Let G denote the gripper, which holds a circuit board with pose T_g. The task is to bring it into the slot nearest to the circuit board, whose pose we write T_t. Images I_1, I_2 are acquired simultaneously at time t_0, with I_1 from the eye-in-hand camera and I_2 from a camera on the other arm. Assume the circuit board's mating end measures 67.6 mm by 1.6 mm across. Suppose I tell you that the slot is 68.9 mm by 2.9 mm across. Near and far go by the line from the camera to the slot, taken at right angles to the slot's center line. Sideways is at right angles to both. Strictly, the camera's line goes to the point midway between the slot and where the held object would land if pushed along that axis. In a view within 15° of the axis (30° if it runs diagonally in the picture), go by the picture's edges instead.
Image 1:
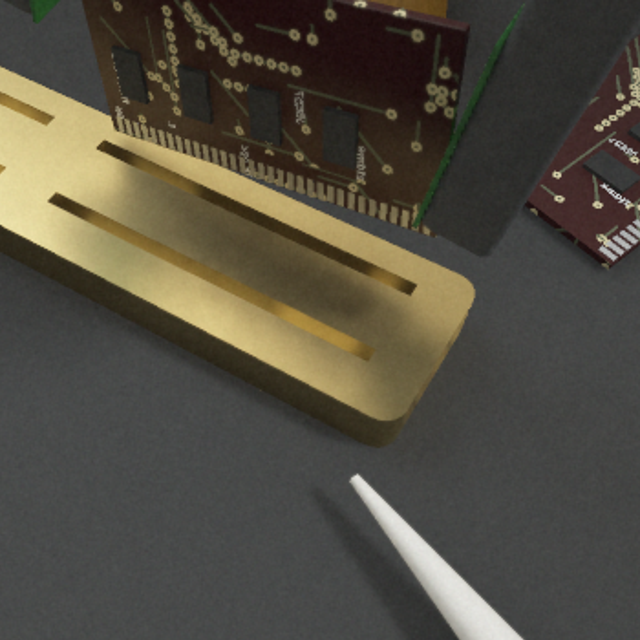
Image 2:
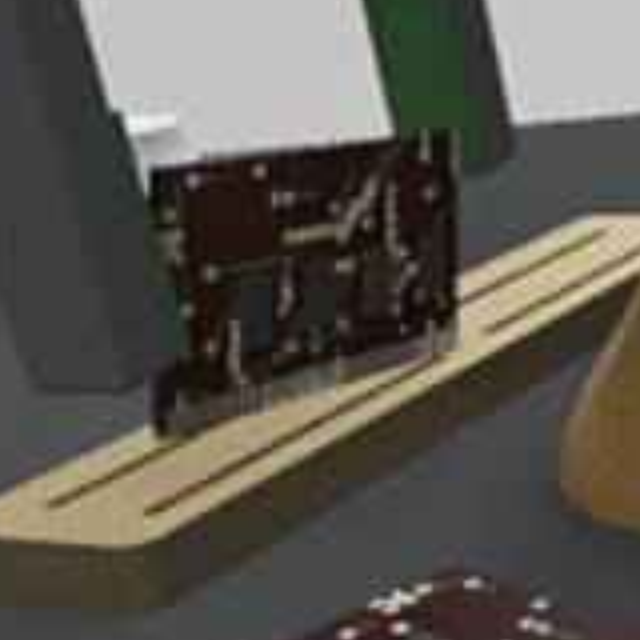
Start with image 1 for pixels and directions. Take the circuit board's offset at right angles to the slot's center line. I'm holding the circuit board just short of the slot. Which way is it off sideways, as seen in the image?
Right.
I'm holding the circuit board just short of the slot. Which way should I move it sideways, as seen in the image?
Left.
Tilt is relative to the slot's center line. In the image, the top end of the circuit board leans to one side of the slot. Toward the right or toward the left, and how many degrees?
Toward the left, 5°
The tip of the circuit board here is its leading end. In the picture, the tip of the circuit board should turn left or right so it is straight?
left
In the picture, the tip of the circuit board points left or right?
right
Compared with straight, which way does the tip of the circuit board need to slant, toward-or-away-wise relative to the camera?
Away from the camera
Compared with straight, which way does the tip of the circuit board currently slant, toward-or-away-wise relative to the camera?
Toward the camera
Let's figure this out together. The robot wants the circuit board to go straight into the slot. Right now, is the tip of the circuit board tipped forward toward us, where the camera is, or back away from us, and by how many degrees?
Forward toward us, 6 degrees.
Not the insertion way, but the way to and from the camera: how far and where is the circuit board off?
2.7 mm too far from the camera
